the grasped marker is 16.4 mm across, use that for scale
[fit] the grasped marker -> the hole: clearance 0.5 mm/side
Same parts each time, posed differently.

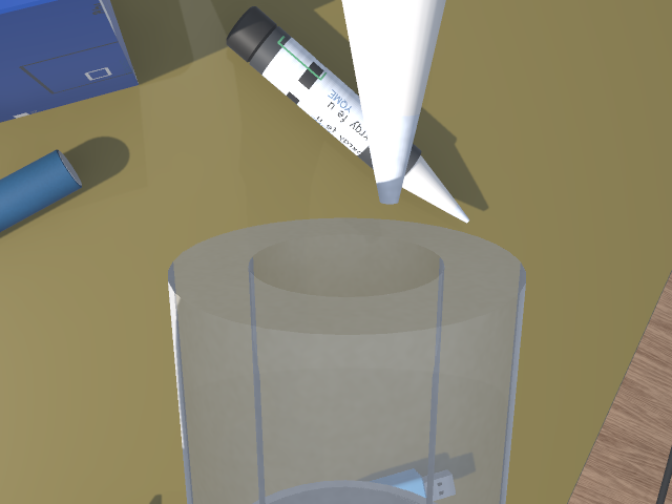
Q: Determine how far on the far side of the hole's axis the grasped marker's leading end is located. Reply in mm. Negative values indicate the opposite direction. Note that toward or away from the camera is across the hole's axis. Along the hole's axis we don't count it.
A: 2.2

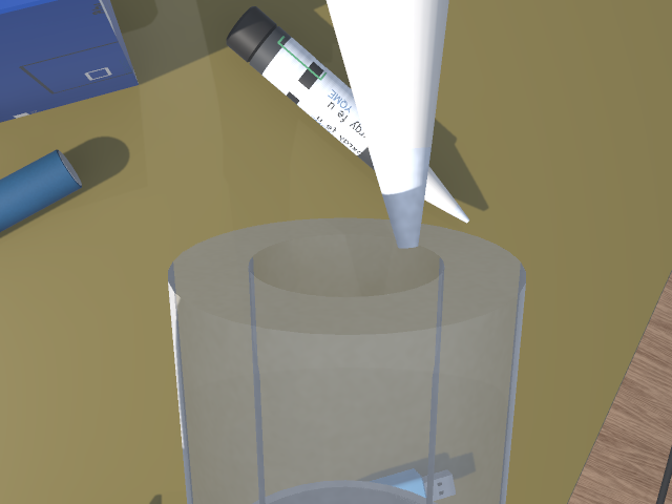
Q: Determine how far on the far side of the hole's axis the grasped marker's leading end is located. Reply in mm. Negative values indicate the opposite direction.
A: -4.0

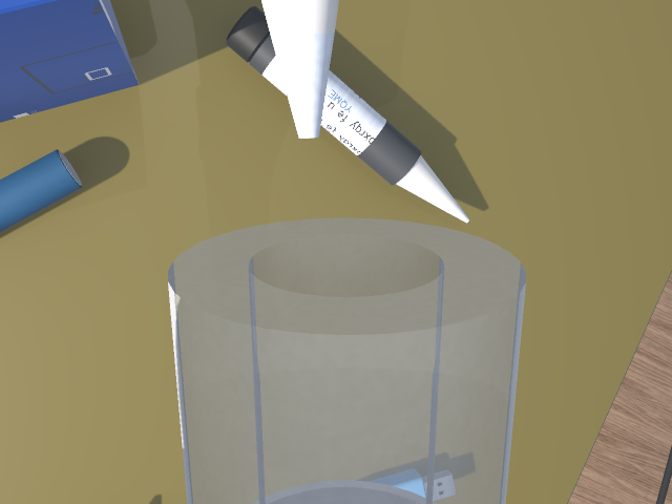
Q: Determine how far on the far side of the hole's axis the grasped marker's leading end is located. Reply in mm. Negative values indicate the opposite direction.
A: -2.0

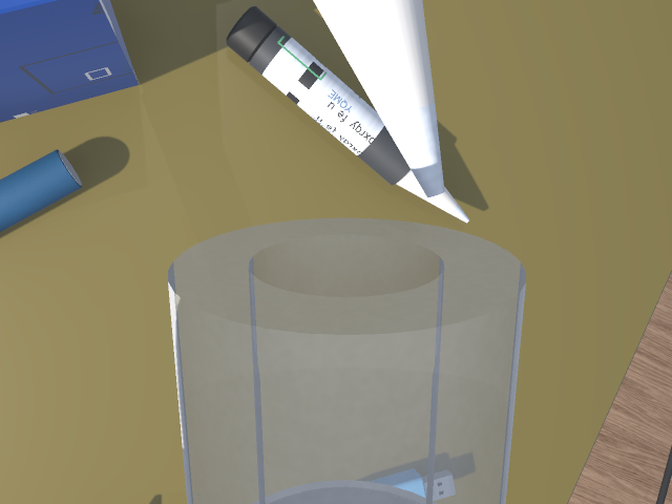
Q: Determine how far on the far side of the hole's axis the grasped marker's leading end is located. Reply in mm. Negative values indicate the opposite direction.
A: 4.1

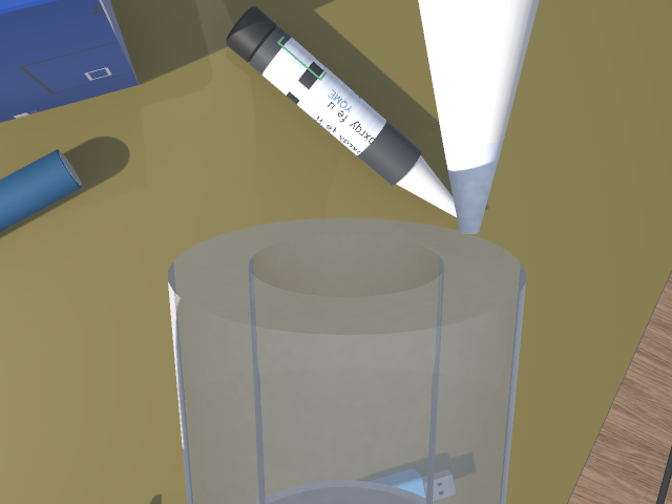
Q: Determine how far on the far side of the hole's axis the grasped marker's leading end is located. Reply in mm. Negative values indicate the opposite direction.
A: -0.4

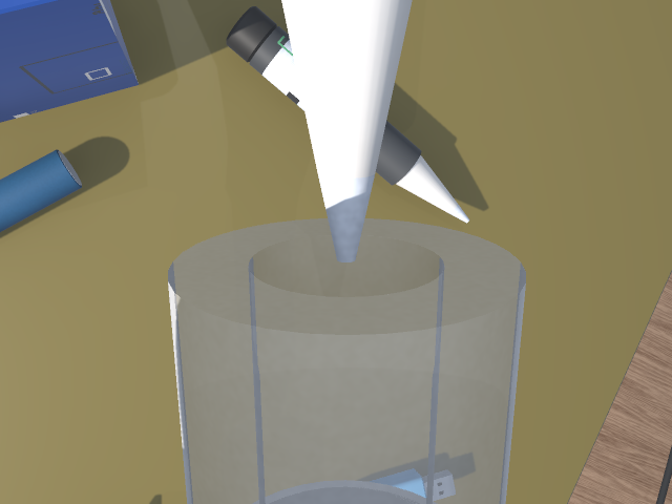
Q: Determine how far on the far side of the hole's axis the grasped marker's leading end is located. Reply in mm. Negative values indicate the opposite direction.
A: 0.0

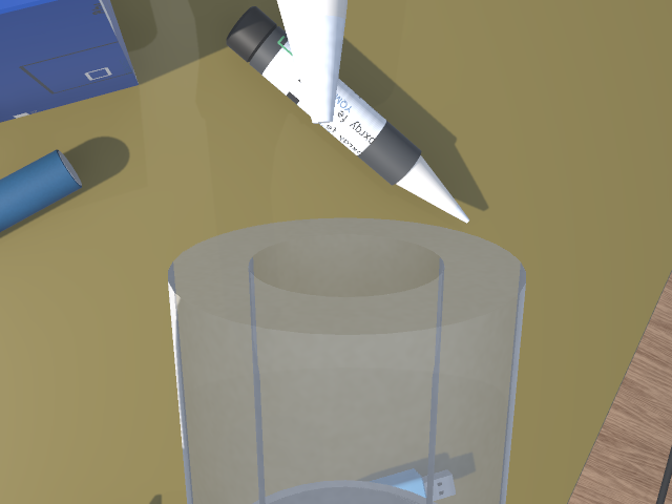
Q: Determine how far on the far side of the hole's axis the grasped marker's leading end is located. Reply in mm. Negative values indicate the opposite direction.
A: -1.4

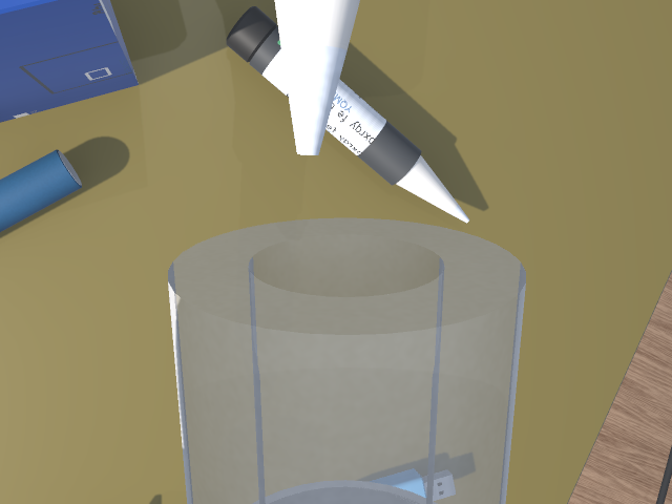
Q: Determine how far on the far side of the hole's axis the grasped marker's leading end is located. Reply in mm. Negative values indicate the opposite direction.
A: -5.2
